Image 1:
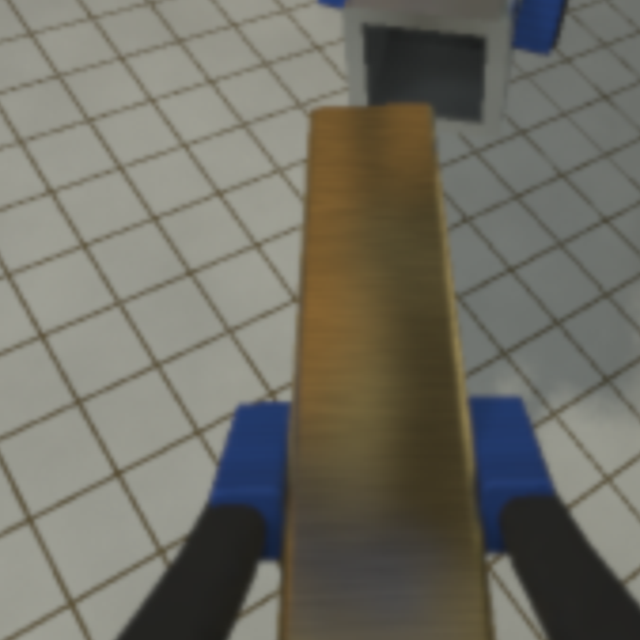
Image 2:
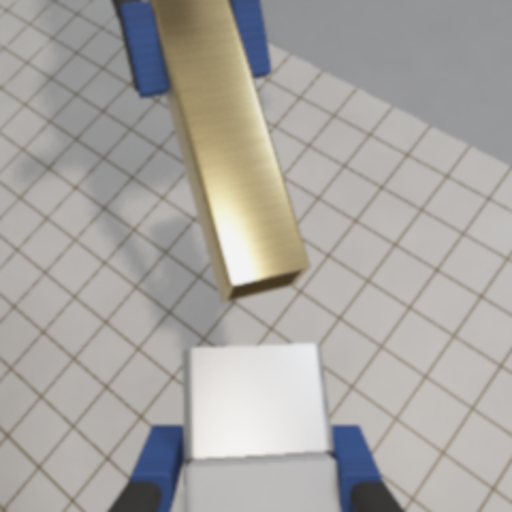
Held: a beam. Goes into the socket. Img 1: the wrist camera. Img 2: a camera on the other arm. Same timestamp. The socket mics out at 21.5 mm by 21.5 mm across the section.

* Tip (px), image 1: [372, 156]
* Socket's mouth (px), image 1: [424, 75]
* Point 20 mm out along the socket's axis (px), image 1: [403, 159]
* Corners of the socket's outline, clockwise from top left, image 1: [361, 23], [487, 36], [482, 124], [367, 110]
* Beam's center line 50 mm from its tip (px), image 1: [379, 390]
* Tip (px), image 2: [263, 285]
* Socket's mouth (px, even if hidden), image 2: [247, 368]
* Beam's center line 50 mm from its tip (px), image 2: [211, 101]
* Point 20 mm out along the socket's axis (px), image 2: [242, 287]
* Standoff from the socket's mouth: 2.0 cm
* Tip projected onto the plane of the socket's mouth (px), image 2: [270, 367]
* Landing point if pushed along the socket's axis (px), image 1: [395, 72]
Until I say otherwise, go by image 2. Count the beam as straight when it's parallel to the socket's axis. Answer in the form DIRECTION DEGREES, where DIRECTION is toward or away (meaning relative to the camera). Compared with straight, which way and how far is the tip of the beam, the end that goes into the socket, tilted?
away 15
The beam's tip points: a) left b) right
b
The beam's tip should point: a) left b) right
a
